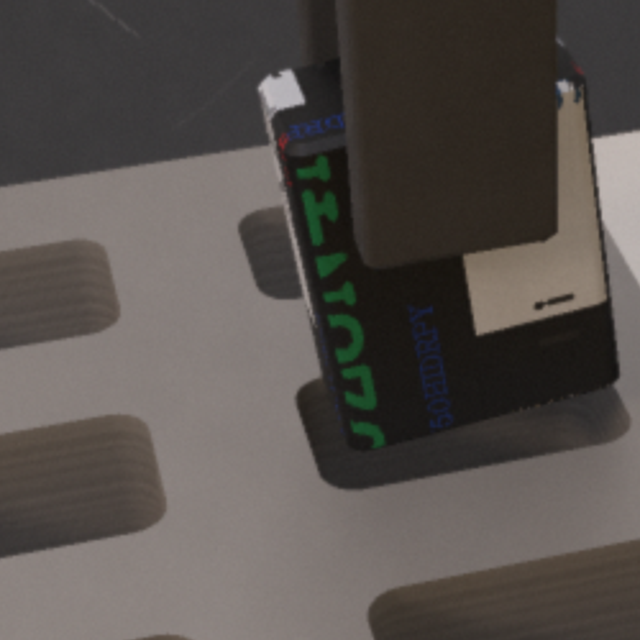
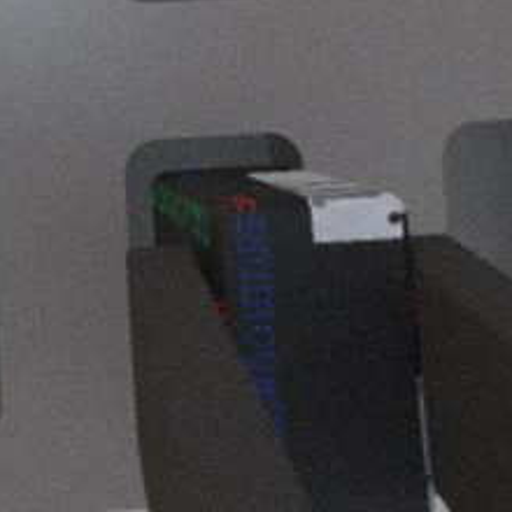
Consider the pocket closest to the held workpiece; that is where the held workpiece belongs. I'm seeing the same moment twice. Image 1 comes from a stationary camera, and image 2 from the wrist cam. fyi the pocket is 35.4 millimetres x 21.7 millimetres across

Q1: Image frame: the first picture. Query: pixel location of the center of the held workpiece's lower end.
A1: (470, 380)
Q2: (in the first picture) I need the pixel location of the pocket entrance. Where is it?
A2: (461, 409)
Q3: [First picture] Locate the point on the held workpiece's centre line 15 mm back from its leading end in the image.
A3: (451, 268)
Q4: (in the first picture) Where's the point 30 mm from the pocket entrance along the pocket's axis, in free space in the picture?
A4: (449, 178)
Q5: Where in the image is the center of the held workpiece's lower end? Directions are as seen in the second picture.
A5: (232, 300)
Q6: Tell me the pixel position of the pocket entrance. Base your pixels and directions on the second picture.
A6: (221, 282)
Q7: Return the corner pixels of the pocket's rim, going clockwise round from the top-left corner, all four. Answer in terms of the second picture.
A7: (122, 141), (301, 130), (321, 425), (140, 434)
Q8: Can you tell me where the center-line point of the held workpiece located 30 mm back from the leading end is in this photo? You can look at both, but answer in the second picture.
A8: (299, 359)
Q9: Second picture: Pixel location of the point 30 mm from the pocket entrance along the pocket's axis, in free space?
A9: (276, 365)
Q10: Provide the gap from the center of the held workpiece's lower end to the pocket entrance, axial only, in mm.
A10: 3.2 mm
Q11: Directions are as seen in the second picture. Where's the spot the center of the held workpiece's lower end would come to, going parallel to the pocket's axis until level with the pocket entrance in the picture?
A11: (227, 292)
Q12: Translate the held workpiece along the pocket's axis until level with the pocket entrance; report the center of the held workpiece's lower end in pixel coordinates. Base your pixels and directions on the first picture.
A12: (471, 403)
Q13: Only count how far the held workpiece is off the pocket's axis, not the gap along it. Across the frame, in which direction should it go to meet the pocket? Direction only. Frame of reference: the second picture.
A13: left
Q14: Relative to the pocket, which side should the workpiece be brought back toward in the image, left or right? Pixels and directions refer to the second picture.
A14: Left
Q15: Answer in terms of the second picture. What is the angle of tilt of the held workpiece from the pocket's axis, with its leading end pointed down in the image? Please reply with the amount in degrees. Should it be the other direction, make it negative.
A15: 5
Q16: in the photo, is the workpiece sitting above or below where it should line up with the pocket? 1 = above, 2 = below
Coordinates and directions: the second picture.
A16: 2
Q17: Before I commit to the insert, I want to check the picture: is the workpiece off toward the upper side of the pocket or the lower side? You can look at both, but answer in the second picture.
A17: It's off toward the lower side in the picture.
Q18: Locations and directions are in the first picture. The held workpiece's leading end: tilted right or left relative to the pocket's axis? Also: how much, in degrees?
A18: Right, 6°
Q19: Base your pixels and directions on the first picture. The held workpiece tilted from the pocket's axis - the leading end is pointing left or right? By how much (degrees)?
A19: Right, 6°
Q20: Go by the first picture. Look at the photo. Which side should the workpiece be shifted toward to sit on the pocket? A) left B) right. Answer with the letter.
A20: A
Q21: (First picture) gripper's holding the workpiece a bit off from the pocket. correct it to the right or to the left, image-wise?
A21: to the left
